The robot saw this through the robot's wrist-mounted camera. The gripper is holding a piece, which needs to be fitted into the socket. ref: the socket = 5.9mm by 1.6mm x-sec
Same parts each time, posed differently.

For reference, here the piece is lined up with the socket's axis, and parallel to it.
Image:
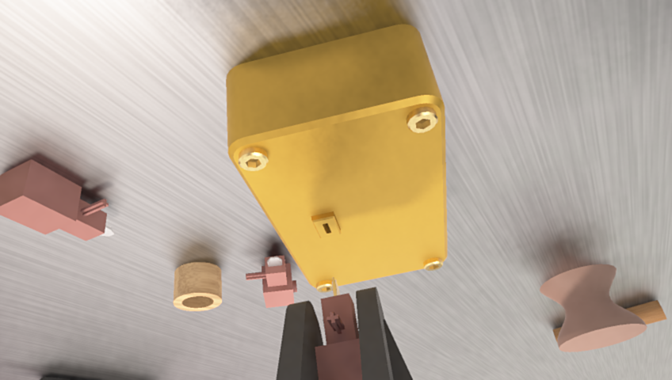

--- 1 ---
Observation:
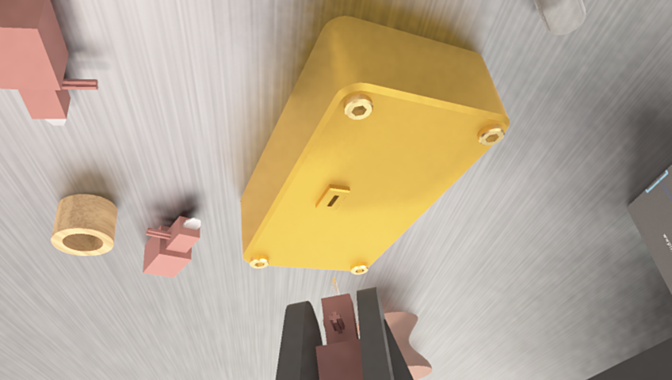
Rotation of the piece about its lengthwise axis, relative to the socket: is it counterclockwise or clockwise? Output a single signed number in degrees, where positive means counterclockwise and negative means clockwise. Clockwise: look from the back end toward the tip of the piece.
32
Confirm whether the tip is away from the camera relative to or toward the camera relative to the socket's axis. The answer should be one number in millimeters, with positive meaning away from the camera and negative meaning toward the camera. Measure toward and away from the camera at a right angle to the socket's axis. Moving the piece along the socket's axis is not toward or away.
1.9
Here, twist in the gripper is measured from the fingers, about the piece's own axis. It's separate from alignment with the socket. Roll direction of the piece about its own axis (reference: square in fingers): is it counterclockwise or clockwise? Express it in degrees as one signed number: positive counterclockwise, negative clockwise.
-2
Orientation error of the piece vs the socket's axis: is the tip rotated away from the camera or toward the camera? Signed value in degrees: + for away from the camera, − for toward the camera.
0

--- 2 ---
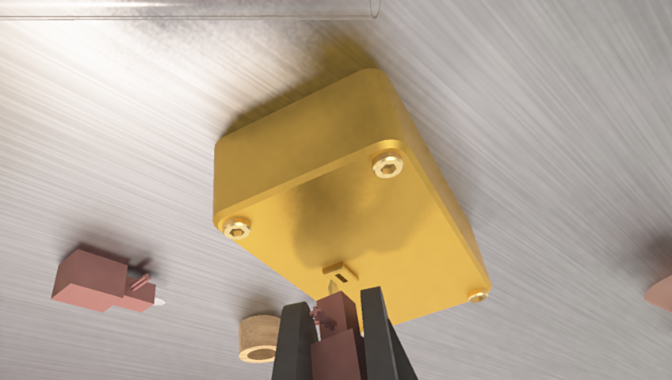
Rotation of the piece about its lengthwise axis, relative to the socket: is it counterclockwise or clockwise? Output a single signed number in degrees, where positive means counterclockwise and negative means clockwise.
1
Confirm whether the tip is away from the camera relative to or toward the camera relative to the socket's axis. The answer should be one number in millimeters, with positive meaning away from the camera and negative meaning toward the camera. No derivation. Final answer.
-4.7
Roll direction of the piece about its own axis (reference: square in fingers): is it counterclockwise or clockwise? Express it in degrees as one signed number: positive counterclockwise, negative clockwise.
17
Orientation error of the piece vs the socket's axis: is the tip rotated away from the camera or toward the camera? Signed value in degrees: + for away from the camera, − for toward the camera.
6

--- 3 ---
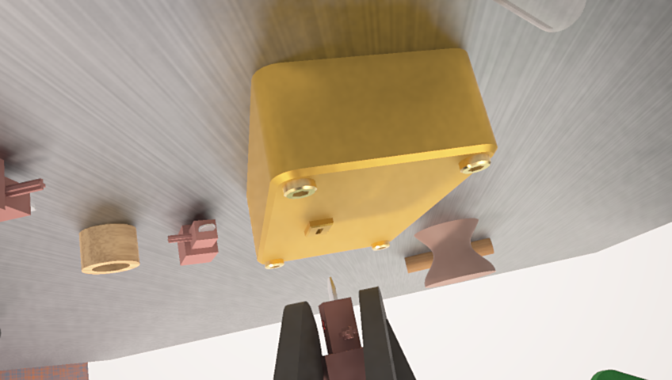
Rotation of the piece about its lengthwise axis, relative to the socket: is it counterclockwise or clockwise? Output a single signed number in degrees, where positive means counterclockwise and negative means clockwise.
0
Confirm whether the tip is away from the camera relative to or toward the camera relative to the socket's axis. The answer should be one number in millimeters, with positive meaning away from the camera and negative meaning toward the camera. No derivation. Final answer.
0.0
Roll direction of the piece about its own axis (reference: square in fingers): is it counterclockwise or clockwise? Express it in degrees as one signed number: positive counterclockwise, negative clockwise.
-19
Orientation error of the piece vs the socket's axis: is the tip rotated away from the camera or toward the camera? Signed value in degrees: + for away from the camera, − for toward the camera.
0

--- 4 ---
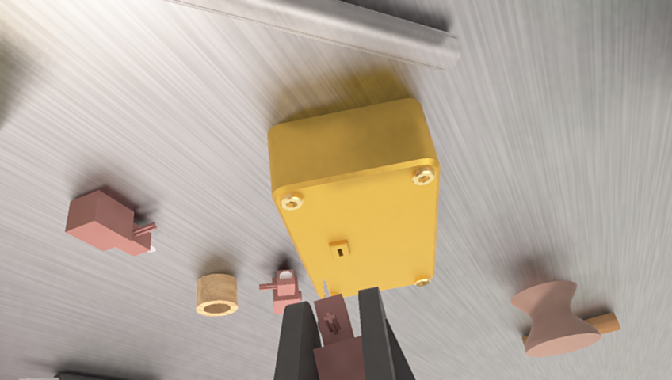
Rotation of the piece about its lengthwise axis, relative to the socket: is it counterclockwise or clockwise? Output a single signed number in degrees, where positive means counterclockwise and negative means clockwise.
0
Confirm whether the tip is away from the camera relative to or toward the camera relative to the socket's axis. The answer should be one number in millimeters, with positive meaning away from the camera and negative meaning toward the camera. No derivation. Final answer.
-33.2
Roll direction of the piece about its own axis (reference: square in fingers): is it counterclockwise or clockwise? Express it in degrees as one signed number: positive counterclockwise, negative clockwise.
-2
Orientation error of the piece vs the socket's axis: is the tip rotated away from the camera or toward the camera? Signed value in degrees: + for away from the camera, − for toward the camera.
1

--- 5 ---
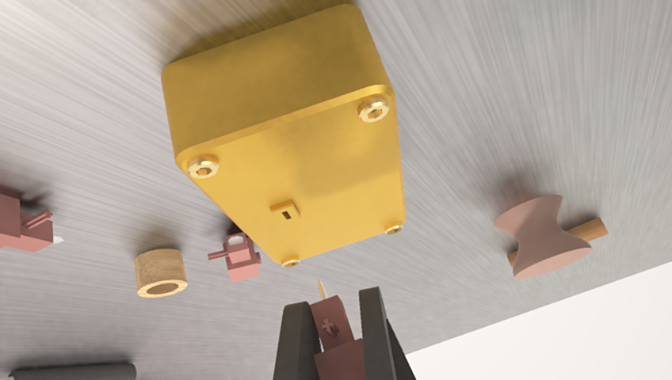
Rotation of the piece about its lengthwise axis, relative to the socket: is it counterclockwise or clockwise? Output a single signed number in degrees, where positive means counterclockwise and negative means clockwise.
0
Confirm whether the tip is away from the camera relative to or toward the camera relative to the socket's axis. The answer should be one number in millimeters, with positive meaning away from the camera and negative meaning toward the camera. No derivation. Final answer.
0.9
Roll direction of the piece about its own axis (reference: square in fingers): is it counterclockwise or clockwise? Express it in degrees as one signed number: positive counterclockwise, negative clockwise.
0
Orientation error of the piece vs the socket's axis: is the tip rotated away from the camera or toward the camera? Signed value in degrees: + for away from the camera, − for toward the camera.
3

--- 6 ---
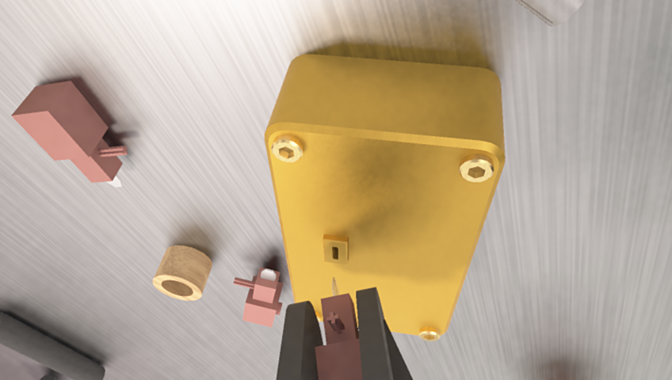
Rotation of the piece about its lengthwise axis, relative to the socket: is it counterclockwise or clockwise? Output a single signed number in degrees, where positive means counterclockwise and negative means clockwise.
10
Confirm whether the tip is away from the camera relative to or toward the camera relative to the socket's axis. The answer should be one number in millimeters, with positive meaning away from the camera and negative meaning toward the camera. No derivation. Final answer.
6.6
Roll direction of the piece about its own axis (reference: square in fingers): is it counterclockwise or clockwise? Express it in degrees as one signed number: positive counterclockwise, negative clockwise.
0
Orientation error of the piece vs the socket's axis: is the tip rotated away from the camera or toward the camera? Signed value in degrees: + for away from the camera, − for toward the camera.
-4

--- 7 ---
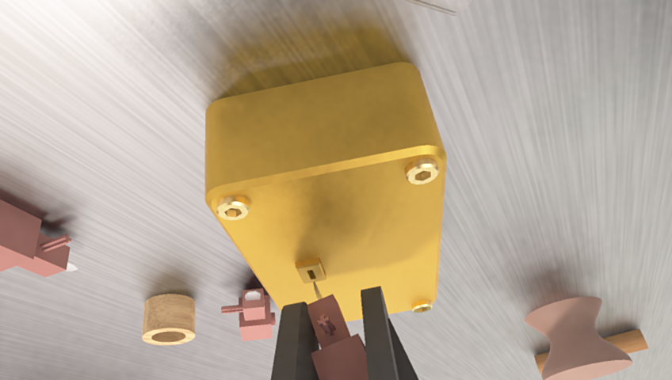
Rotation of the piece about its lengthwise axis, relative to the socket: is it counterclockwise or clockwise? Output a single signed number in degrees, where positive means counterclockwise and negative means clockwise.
3
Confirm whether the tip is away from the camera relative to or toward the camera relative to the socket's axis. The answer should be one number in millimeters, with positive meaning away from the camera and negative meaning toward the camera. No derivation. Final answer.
4.2
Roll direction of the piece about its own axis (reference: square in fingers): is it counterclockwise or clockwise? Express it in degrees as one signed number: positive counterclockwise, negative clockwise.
0
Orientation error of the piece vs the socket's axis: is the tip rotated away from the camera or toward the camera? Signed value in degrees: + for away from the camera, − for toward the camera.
1
